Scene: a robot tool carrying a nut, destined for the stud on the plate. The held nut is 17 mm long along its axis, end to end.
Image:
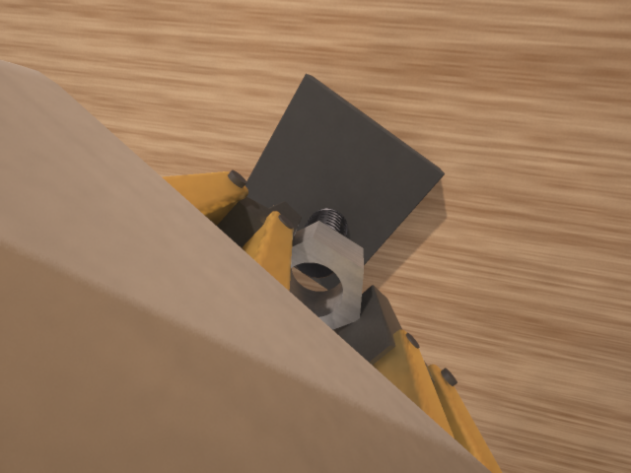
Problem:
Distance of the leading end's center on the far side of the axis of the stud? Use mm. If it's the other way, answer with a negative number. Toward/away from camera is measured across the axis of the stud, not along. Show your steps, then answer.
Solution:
Leading end at (317, 267), stud at (315, 257)
Gap along the axis ≈ 5.4 mm
Pushed straight on, it lands at (320, 260)
Its miss has a component of 1.2 px away from the camera
Scale that way ≈ 2.23 px/mm
Offset = 1.2 / 2.23 = 0.5 mm
So: +0.5
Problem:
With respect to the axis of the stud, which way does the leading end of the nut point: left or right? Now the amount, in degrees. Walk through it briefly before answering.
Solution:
Leading end at (317, 267)
10 mm back along its center line: (314, 280)
If it were straight, that would be at (312, 281)
The difference has a component of 1.1 px right
At about 2.91 px/mm, that's 1.1 / 2.91 = 0.4 mm
Its tail end leans asin(0.4 / 10) = 2° that way, so its leading end points left
So: 2 degrees left
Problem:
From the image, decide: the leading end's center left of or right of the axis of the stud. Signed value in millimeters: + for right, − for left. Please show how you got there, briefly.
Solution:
Leading end at (317, 267), stud at (315, 257)
Gap along the axis ≈ 5.4 mm
Pushed straight on, it lands at (320, 260)
Its miss has a component of 5.8 px right
Scale that way ≈ 2.57 px/mm
Offset = 5.8 / 2.57 = 2.3 mm
So: +2.3
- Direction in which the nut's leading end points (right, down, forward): [0.14, -0.35, 0.93]
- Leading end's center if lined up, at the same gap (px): (312, 264)
